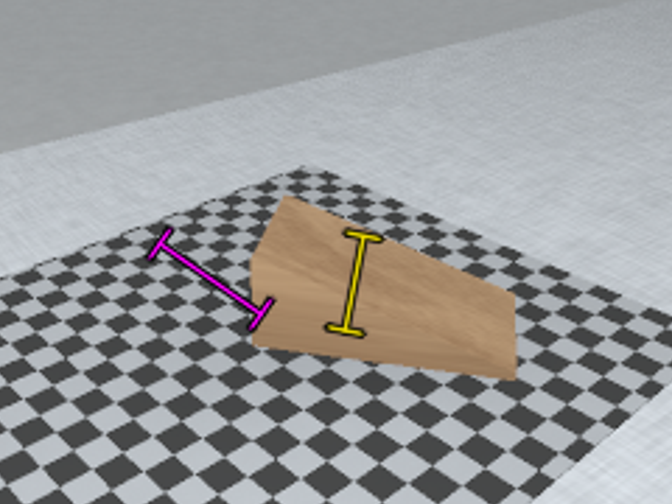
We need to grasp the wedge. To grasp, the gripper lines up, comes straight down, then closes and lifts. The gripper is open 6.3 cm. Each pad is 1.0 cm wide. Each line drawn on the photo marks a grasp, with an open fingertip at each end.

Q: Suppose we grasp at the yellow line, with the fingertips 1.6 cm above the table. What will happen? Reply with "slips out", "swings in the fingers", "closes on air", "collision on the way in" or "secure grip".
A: secure grip
